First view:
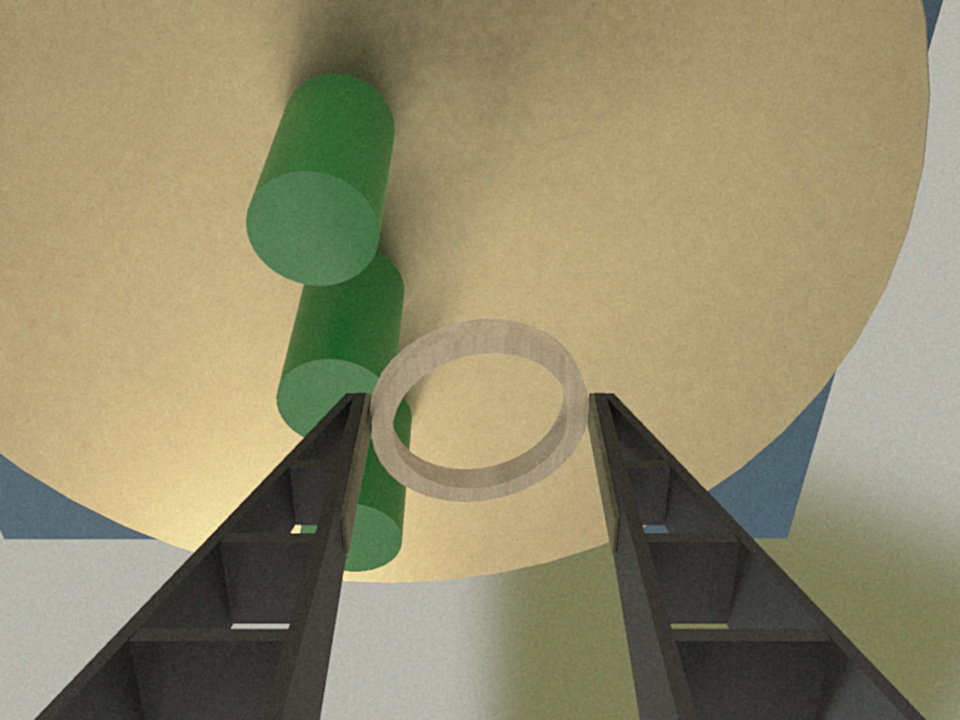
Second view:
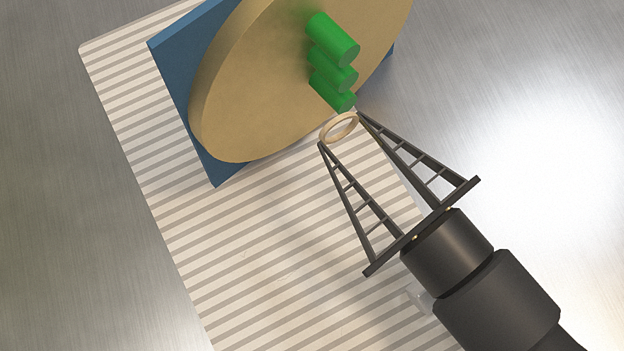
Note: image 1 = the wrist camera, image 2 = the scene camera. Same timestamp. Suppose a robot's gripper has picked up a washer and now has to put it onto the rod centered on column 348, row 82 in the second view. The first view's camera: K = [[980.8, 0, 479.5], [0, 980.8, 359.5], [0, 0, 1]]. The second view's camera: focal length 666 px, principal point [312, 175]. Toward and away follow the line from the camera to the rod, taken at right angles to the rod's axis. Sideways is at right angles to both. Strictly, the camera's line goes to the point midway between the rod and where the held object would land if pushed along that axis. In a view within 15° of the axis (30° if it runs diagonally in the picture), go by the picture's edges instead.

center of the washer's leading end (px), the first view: [477, 405]
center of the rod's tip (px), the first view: [334, 404]
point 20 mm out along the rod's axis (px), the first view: [320, 481]
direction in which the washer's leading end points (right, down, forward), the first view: [-0.15, -0.61, 0.78]
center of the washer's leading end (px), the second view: [337, 125]
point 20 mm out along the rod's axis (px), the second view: [365, 99]
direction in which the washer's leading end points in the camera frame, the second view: [-0.52, -0.78, 0.34]
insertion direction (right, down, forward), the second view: [-0.64, -0.70, 0.31]
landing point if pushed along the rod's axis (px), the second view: [323, 111]
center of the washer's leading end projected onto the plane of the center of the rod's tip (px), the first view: [477, 341]
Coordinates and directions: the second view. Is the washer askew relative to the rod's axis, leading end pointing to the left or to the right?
right
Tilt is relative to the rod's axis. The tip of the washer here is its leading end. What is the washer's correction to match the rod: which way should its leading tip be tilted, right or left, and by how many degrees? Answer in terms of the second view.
Left, 8 degrees
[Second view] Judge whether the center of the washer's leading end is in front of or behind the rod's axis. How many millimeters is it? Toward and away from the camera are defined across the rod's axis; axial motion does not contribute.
behind, 5 mm
